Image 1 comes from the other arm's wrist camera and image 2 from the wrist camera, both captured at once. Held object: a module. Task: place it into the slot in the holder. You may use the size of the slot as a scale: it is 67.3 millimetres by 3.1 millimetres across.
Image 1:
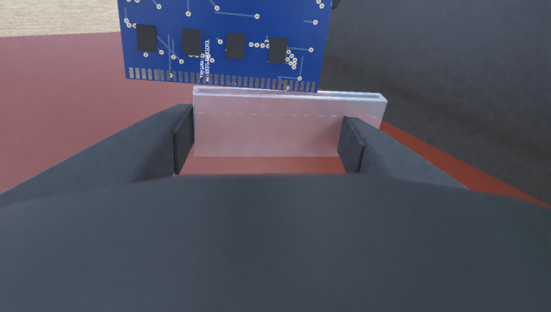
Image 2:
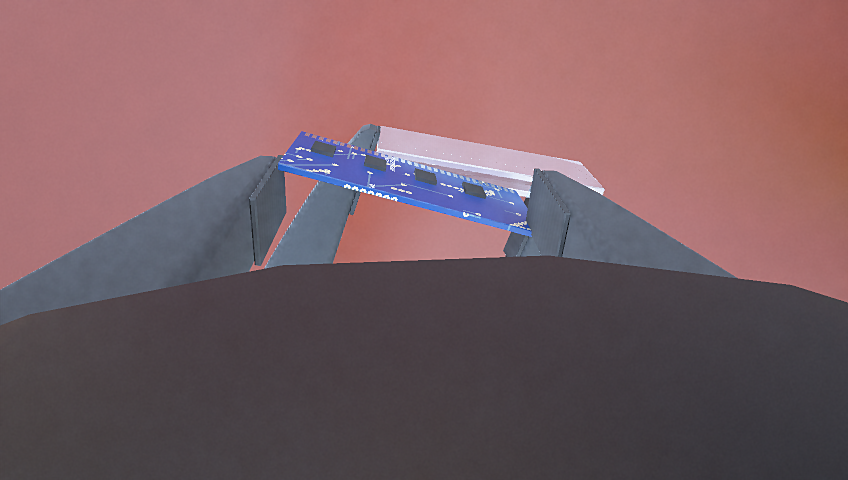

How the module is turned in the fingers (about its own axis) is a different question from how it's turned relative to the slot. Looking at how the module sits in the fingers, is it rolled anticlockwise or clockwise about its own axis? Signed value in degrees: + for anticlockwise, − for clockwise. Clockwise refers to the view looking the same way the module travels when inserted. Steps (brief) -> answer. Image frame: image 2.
Across its leading end, its midline runs from (305, 134) to (511, 191)
Square in the fingers, that would run from (303, 158) to (516, 169)
So it's rolled about 13° clockwise
Answer: -13
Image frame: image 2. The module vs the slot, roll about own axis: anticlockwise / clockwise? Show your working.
Across its leading end, its midline runs from (305, 134) to (511, 191)
Matched to the slot, that would run from (303, 145) to (514, 181)
So it's rolled about 6° clockwise
Answer: clockwise
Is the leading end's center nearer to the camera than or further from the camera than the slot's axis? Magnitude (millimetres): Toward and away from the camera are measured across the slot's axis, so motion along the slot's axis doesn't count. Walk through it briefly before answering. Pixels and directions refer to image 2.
Image 2: leading end at (411, 164), slot at (491, 180)
Image 1: leading end at (224, 85), slot at (294, 93)
Let g be the gap along the axis, d the offset away from image 2's camera, and s the offset to the right in image 2
s ≈ -22.1 mm
In image 2 it looks -13.7 mm out along the axis: 0.39 g + 0.91 d + 0.16 s = -13.7
In image 1 it looks -0.9 mm out along the axis: 0.92 g - 0.29 d + 0.25 s = -0.9
Solving: g = 1.3 mm, d = -11.7 mm
Answer: nearer, 11.7 mm
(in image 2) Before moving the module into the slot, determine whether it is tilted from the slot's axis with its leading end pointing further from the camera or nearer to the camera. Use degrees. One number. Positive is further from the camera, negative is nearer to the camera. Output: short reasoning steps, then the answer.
If it were straight, the module would be seen about 19° from end-on
It's seen about 16° from end-on
Its tail end leans 19 - 16 = 3° nearer to the camera, so its leading end points further from the camera
Answer: 3
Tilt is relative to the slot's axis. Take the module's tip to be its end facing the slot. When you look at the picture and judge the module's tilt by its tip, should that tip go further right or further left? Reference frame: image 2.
The tip should go further right.
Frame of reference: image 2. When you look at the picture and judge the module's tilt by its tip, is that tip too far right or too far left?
The tip is too far left.
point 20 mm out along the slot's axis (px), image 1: (302, 37)
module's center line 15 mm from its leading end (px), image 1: (226, 41)
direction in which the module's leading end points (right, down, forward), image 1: [-0.10, 0.86, 0.49]
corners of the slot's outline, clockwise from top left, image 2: (382, 156), (597, 193), (593, 203), (381, 166)
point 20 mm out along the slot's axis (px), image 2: (502, 206)
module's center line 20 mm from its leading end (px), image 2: (413, 184)
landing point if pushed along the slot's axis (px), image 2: (411, 162)
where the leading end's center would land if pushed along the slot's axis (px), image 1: (224, 89)
